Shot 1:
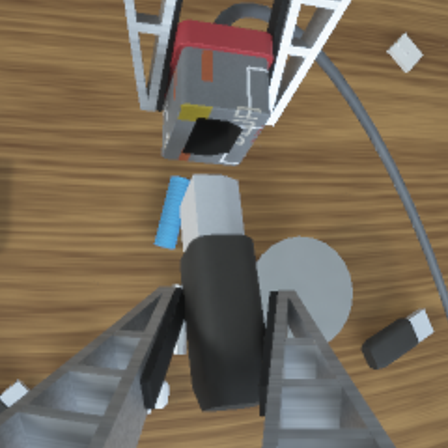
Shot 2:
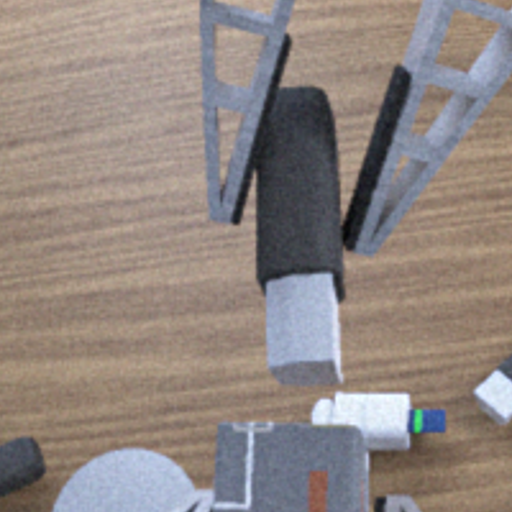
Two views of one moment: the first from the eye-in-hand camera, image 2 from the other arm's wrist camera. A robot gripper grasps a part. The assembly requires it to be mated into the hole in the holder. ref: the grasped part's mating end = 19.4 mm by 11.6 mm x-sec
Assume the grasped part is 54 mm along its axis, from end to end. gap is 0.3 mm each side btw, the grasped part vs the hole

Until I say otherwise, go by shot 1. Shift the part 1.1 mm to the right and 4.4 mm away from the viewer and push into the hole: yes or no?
No. That move goes the wrong way. Tilt the part's rear end 4.8° to the left, pivoting on its tip. Move the part 1.1 mm to the right and 4.4 mm toward the viewer. Then guide it straight in.
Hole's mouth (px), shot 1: (212, 138)
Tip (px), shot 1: (208, 191)
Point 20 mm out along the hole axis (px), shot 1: (213, 212)
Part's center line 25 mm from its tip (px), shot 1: (218, 287)
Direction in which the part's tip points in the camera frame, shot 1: [-0.14, -0.83, 0.54]
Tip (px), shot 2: (305, 375)
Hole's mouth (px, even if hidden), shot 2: (299, 440)
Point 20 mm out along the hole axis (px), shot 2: (304, 327)
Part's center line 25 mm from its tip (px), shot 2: (301, 243)
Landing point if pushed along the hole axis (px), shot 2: (303, 445)
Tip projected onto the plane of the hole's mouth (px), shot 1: (208, 146)
